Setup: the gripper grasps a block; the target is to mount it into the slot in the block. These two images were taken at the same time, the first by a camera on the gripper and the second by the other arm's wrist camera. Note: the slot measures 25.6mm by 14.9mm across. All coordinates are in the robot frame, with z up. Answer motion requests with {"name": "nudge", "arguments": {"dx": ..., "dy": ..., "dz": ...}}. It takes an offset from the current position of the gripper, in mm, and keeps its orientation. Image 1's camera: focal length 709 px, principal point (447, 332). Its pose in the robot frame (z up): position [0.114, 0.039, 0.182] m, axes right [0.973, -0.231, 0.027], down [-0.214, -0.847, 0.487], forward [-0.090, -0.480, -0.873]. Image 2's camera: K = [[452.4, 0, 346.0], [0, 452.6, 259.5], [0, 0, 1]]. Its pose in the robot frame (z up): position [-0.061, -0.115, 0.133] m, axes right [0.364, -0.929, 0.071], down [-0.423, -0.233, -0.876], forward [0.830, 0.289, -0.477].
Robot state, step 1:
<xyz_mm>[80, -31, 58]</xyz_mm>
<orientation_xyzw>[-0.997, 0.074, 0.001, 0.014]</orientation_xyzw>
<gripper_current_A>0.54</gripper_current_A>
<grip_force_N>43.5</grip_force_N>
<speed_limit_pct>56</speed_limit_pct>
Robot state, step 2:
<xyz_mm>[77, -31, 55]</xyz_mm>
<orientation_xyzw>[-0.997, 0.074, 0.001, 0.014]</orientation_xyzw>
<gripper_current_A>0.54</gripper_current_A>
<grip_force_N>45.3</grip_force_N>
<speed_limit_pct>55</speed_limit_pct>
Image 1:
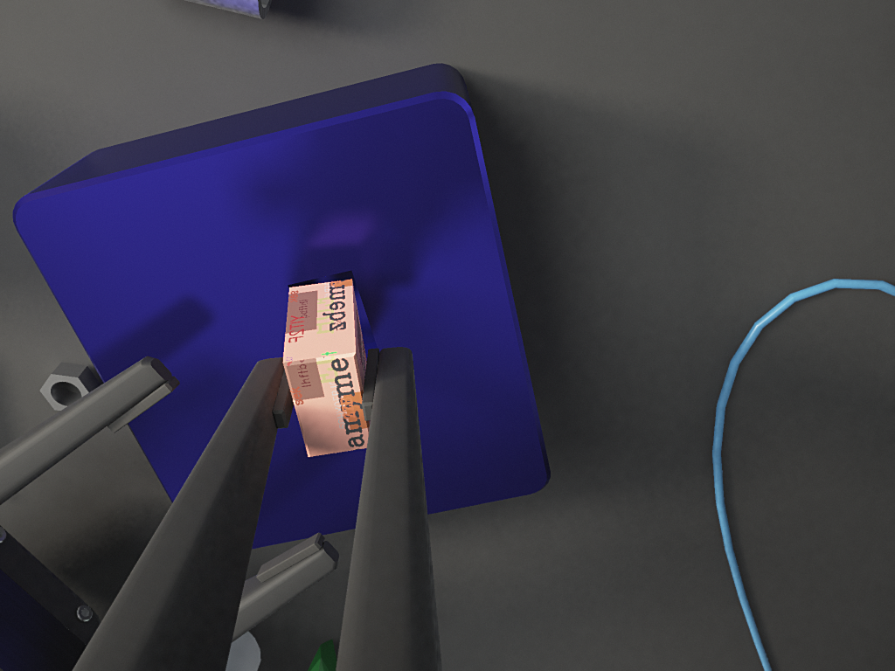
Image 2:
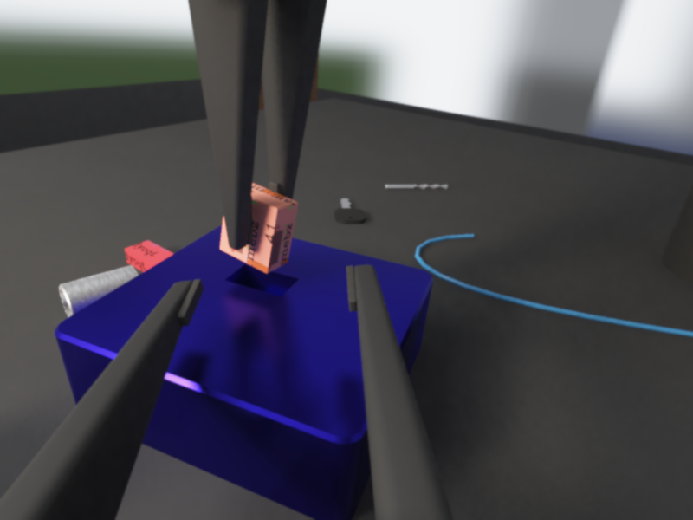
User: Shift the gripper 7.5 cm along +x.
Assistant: {"name": "nudge", "arguments": {"dx": 75, "dy": 0, "dz": 0}}

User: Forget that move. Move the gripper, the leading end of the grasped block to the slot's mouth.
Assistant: {"name": "nudge", "arguments": {"dx": -1, "dy": -4, "dz": -9}}

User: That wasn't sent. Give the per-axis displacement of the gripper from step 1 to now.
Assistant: [-3, 0, -3]
